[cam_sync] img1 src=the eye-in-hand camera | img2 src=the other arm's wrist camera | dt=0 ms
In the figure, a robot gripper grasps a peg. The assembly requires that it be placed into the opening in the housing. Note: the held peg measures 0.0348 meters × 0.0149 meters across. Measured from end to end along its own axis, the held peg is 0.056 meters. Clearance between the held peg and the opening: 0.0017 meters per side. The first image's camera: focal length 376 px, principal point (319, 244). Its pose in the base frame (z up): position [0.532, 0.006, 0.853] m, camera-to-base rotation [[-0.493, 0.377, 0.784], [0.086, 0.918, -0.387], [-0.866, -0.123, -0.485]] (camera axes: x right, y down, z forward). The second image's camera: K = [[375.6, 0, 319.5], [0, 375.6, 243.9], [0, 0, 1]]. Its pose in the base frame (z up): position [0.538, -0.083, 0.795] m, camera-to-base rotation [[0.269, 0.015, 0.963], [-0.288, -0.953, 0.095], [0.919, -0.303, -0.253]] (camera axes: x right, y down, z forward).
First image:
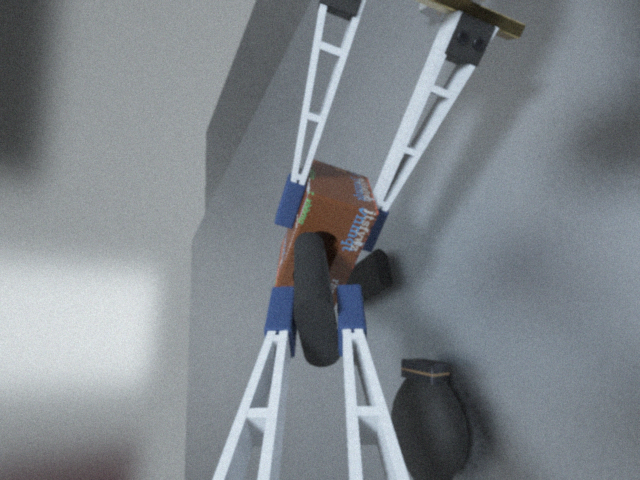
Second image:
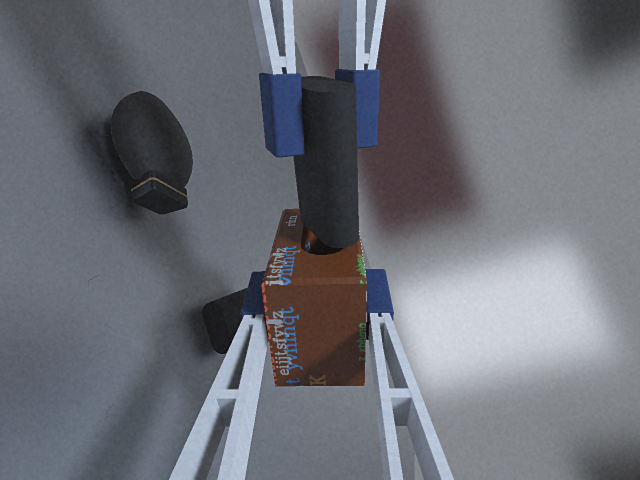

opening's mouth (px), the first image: (315, 261)
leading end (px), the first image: (312, 261)
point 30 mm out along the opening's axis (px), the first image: (314, 297)
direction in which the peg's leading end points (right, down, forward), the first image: [-0.06, -0.46, 0.89]
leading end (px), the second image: (328, 227)
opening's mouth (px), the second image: (323, 232)
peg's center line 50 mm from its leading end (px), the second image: (319, 102)
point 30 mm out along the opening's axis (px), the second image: (321, 163)
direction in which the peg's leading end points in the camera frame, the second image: [0.07, 0.84, 0.54]
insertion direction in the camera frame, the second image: [0.04, 0.88, 0.47]
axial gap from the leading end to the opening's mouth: 3.1 mm
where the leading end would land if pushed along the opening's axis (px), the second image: (328, 234)
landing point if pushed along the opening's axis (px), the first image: (312, 258)
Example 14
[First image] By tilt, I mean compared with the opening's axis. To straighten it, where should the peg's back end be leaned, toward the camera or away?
It should be leaned away from the camera.
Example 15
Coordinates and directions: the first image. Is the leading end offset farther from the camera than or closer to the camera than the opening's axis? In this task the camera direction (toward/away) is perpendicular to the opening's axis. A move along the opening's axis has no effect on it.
closer
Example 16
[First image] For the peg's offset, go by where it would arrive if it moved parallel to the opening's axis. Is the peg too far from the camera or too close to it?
Too close to the camera, by 2.1 mm.
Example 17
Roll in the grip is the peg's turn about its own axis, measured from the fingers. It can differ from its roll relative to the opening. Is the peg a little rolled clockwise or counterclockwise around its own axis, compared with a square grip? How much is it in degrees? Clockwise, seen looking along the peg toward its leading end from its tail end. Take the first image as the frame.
counterclockwise, 7.1 degrees
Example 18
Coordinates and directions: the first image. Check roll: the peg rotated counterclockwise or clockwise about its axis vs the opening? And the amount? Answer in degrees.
counterclockwise, 28.5 degrees
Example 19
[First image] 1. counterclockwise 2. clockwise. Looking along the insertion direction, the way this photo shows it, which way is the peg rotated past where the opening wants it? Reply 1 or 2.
1
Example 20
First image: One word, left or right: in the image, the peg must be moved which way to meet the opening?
right
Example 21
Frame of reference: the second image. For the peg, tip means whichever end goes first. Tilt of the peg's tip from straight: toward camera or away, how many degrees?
Away, 4.3°
